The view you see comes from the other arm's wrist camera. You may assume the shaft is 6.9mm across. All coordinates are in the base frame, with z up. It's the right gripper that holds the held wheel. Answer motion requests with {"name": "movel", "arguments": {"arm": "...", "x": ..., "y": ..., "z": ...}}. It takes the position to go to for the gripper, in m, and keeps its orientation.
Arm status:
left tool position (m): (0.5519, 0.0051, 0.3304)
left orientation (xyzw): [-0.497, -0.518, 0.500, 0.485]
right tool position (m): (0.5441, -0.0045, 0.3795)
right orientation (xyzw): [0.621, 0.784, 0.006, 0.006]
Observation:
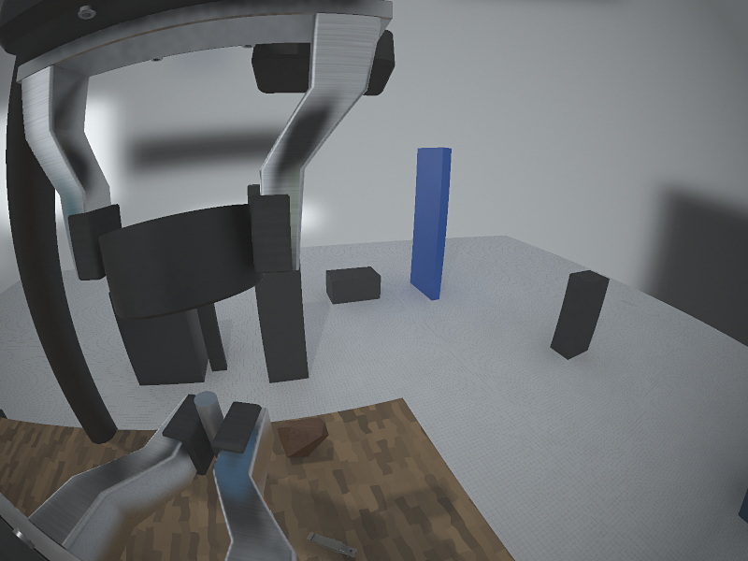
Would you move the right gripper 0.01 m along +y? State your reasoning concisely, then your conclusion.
Now at (0.5441, -0.0045, 0.3795)
Move by (0.0000, 0.0100, 0.0000)
x: 0.5441 + 0.0000 = 0.5441
y: -0.0045 + 0.0100 = 0.0055
z: 0.3795 + 0.0000 = 0.3795
=> {"name": "movel", "arguments": {"arm": "right", "x": 0.5441, "y": 0.0055, "z": 0.3795}}
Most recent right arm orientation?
[0.621, 0.784, 0.006, 0.006]
